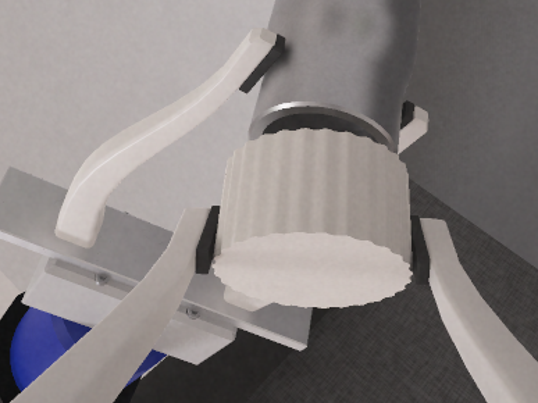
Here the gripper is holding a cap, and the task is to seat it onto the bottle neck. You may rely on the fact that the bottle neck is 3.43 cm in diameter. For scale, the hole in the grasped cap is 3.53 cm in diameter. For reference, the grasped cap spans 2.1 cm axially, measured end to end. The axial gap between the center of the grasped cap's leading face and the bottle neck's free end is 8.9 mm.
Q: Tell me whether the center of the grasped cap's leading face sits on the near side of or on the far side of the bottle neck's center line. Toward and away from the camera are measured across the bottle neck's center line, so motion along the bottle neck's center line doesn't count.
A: Near side
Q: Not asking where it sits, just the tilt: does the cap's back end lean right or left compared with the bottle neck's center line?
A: Right
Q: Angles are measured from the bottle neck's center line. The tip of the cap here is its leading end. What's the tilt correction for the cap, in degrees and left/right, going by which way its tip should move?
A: 7° right
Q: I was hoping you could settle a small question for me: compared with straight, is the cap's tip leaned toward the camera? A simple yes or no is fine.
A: Yes
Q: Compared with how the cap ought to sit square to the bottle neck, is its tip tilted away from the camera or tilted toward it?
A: Toward it
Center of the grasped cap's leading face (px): (316, 176)
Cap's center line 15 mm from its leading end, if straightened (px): (304, 240)
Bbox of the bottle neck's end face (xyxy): [250, 106, 393, 190]
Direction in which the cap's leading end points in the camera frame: [0.04, -0.77, 0.64]
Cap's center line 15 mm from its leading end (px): (313, 243)
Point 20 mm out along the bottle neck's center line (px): (306, 231)
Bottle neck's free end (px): (321, 151)
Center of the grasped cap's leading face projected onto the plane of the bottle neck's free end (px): (323, 142)
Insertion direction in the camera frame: [0.15, -0.72, 0.68]
